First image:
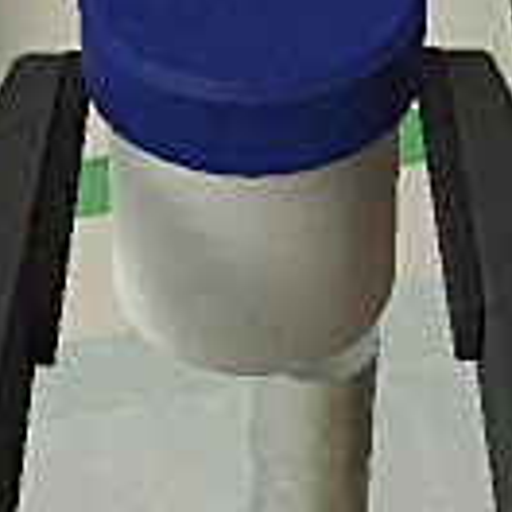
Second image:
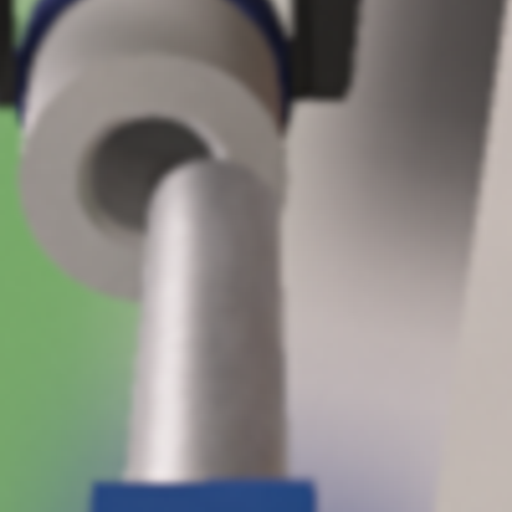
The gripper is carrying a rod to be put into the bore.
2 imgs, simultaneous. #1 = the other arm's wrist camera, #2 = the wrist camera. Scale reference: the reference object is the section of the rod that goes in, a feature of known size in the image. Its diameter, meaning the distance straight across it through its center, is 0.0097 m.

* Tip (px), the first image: [315, 330]
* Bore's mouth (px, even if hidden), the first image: [254, 262]
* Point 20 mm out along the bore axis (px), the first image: [256, 455]
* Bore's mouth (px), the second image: [153, 181]
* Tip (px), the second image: [214, 219]
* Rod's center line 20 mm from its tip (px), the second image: [211, 346]
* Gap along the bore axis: 7.0 mm
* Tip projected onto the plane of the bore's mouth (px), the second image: [212, 181]
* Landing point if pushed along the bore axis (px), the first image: [316, 259]
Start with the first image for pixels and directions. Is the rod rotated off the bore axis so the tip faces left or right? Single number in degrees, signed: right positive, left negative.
+2
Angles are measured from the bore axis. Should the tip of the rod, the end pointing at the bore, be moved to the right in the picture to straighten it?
No
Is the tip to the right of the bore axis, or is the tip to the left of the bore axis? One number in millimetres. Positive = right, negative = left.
+4.5
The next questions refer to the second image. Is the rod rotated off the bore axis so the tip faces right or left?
Right
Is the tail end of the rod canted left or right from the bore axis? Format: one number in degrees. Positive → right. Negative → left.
-2
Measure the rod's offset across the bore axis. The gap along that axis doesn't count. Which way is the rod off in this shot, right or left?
It's off to the right.
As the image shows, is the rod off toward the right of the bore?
Yes
